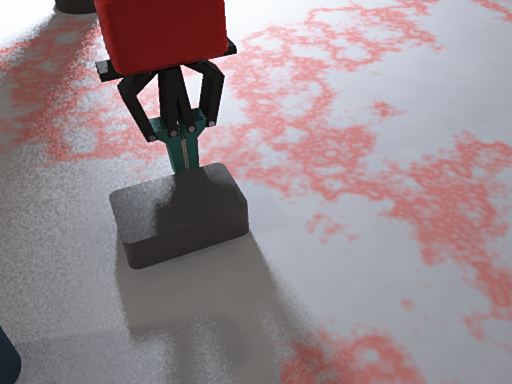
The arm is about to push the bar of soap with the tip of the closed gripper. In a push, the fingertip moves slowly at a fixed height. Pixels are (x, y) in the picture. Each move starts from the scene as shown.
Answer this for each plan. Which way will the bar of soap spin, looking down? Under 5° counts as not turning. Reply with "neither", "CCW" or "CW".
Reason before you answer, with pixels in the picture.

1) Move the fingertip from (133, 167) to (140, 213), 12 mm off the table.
Center of mass: (179, 212)
Looking along the push, its line passes 27 mm right of the center of mass.
Pushing on the right turns it counterclockwise.
Answer: CCW

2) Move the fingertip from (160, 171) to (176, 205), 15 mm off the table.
Center of mass: (179, 212)
The line of the push goes through the center of mass.
That leaves almost no lever to turn it.
Answer: neither

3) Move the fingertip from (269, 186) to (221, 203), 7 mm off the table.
Center of mass: (179, 212)
The line of the push goes through the center of mass.
That leaves almost no lever to turn it.
Answer: neither

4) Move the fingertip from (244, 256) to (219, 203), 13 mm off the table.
Center of mass: (179, 212)
Looking along the push, its line passes 28 mm right of the center of mass.
Pushing on the right turns it counterclockwise.
Answer: CCW

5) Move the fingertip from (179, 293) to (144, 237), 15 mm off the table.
Center of mass: (179, 212)
Looking along the push, its line passes 30 mm left of the center of mass.
Pushing on the left turns it clockwise.
Answer: CW

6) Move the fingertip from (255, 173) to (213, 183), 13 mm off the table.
Center of mass: (179, 212)
Looking along the push, its line passes 22 mm right of the center of mass.
Pushing on the right turns it counterclockwise.
Answer: CCW
